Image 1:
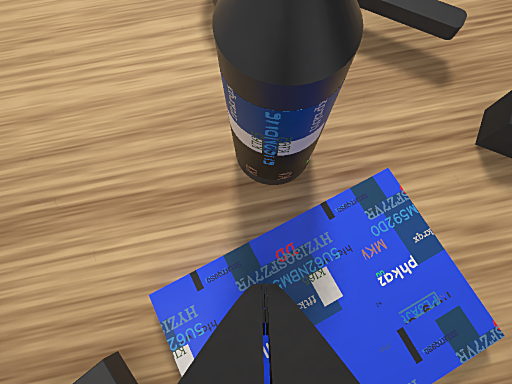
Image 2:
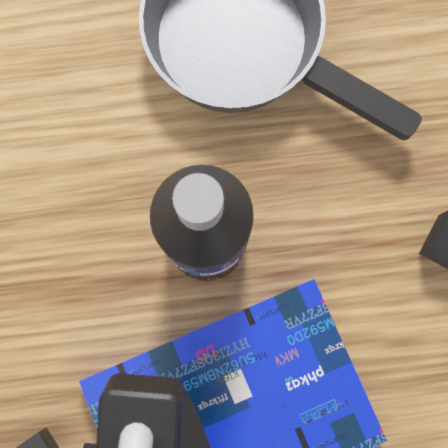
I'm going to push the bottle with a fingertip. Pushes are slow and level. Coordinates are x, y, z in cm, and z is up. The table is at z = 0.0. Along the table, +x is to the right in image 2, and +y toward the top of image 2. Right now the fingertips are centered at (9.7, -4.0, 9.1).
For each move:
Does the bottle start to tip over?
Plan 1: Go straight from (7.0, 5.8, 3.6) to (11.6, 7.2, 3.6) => No.
